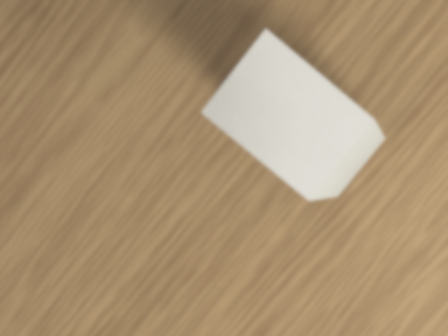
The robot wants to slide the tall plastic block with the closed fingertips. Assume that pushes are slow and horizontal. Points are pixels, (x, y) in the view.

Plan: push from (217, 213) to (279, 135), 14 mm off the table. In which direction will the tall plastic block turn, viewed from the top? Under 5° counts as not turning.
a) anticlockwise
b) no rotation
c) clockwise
c
